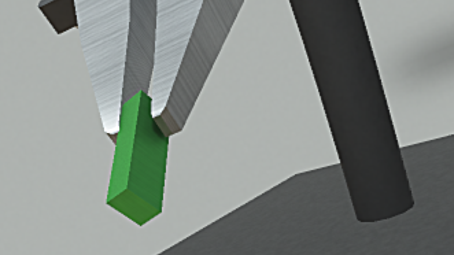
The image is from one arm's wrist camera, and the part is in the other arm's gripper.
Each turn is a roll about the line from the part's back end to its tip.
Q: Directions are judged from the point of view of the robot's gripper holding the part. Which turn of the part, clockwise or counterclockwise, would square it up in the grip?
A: Counterclockwise
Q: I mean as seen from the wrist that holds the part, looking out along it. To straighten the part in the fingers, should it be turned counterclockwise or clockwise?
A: Counterclockwise
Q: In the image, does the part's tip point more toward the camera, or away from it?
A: Toward
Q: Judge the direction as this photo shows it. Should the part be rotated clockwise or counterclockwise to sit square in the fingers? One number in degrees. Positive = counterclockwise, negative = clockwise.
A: -17
